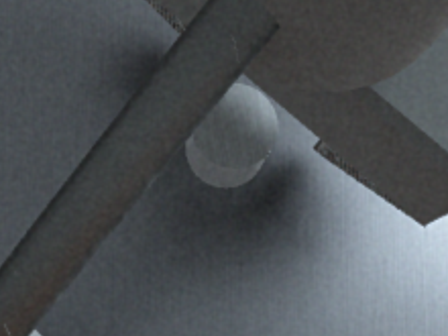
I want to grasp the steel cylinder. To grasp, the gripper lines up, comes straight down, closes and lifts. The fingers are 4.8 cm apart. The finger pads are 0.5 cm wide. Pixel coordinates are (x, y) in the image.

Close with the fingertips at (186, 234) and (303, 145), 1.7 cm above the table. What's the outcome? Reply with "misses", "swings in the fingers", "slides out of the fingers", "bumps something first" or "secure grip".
slides out of the fingers
